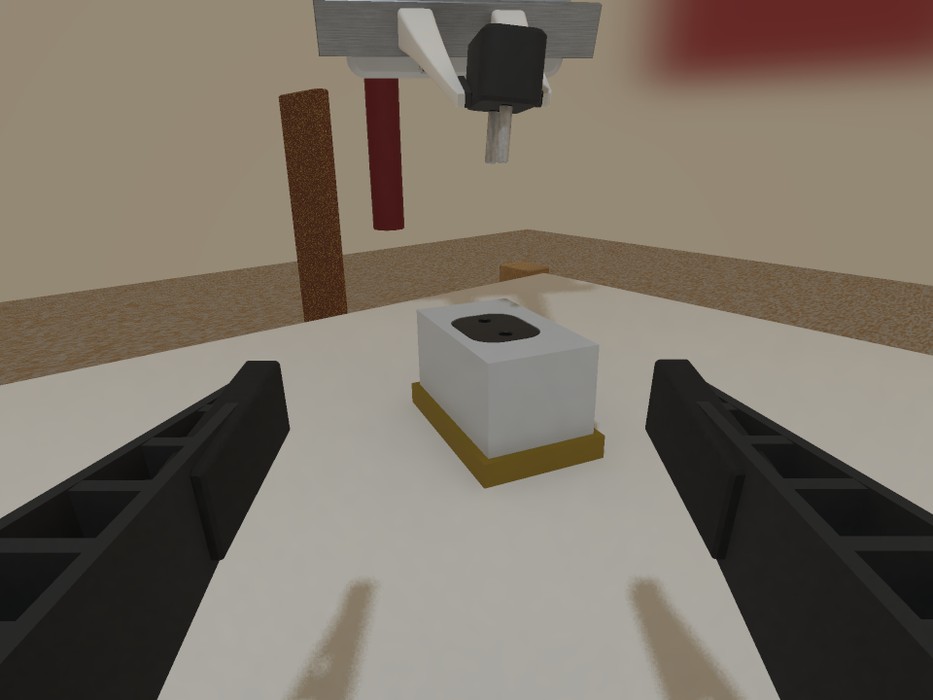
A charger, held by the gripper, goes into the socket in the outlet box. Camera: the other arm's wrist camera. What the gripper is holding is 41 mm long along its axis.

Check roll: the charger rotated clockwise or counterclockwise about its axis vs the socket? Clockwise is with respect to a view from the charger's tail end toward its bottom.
clockwise
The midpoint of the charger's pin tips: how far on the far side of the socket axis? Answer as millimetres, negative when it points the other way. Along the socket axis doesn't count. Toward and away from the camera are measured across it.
-0.9
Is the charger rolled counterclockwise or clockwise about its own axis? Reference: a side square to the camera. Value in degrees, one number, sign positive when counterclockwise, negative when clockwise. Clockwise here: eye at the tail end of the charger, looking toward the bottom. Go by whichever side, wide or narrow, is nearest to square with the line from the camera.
+12
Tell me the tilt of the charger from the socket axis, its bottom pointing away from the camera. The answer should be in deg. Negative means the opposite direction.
-3
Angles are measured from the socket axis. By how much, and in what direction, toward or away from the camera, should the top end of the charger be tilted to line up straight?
3° toward the camera
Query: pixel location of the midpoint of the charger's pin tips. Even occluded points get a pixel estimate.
(495,163)
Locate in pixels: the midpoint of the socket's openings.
(494,326)
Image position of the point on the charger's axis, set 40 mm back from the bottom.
(505,38)
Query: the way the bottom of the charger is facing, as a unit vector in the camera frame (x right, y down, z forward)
[-0.07, 0.96, 0.29]
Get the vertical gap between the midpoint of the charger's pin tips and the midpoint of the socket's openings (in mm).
61.6 mm
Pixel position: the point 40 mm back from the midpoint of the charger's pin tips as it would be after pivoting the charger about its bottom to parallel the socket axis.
(496,37)
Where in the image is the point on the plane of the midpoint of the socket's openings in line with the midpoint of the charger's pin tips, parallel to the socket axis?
(495,327)
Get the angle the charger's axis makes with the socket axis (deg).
6°
